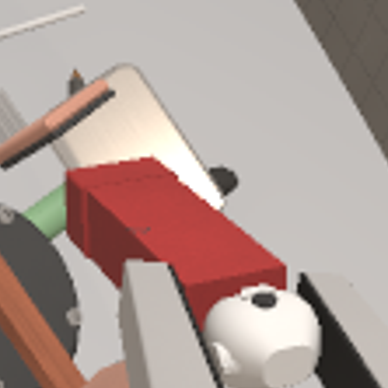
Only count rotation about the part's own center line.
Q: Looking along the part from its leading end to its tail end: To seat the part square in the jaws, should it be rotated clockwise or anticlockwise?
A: Anticlockwise
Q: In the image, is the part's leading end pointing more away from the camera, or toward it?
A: Away
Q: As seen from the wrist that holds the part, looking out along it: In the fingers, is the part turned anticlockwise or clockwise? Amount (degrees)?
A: 9.6 degrees anticlockwise
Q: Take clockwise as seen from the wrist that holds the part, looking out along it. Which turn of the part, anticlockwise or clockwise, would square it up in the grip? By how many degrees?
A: 9.6 degrees clockwise
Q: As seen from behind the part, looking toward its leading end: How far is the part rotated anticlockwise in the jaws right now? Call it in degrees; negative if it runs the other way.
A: +9.6
